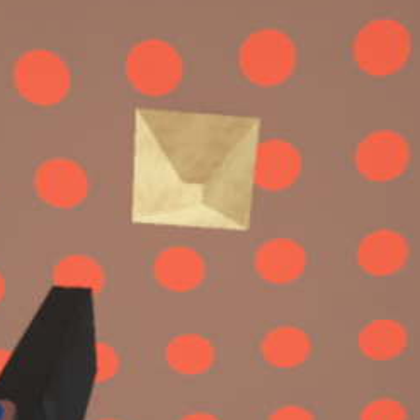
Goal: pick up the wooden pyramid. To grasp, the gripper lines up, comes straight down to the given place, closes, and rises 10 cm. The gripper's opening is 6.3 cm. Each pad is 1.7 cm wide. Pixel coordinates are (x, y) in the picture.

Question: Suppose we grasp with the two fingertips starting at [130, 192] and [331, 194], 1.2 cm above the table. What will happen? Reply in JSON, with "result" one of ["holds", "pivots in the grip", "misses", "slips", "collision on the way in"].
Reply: {"result": "slips"}
